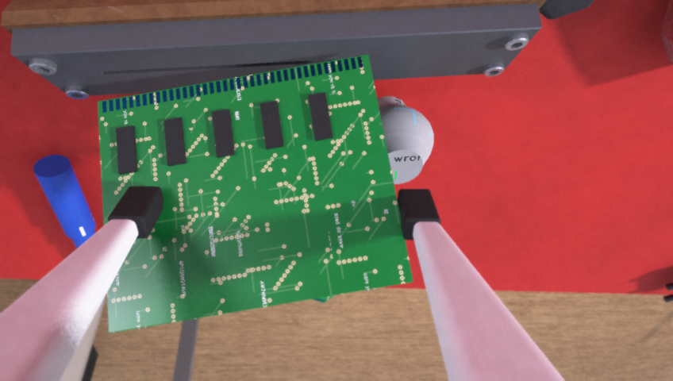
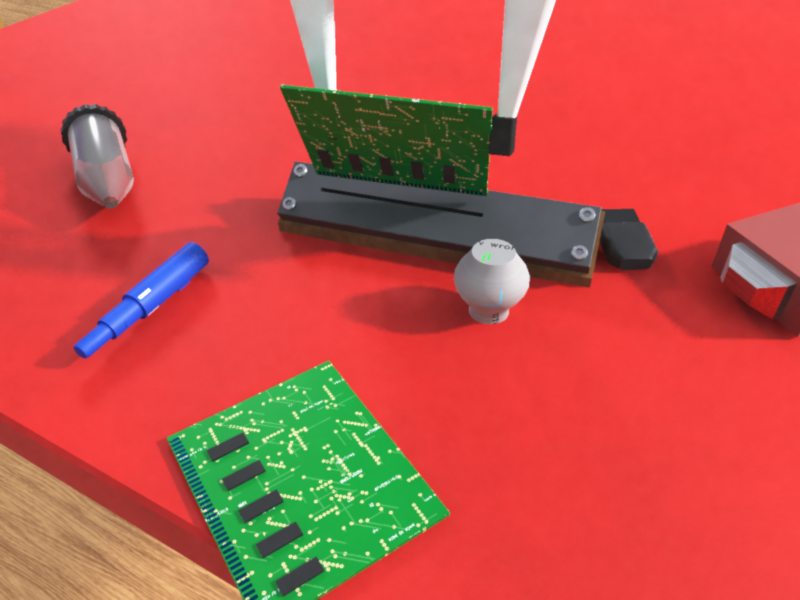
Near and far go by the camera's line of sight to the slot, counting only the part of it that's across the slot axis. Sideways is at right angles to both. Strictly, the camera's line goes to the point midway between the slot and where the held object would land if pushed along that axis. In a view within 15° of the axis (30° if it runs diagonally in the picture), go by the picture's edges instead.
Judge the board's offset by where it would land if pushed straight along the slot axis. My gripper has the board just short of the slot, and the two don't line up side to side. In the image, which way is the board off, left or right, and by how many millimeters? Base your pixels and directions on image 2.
Right, 4 mm

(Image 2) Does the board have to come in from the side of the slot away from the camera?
Yes

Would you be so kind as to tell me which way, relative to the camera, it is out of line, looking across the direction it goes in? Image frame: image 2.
Away from the camera

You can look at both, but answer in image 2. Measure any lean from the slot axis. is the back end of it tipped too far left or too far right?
right

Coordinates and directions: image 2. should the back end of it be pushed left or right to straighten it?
left

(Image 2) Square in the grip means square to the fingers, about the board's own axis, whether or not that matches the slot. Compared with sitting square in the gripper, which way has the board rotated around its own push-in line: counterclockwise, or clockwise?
It has rotated counterclockwise, by 4 degrees.

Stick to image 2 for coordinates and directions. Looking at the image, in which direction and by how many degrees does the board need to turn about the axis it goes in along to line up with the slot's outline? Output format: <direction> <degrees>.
clockwise 4
